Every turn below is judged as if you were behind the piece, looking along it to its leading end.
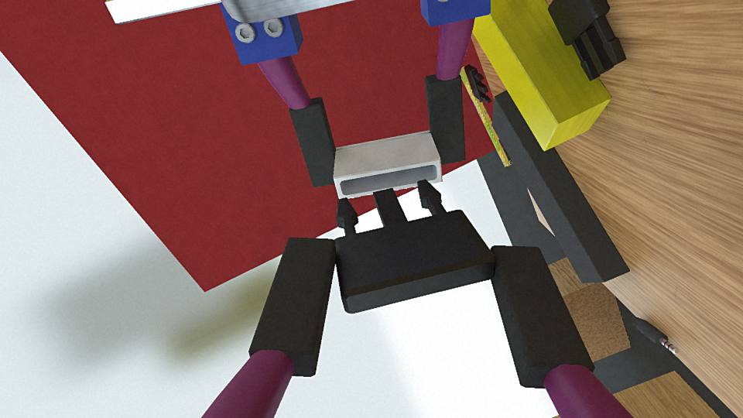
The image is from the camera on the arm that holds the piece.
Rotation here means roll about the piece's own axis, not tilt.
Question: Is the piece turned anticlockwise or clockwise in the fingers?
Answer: Anticlockwise
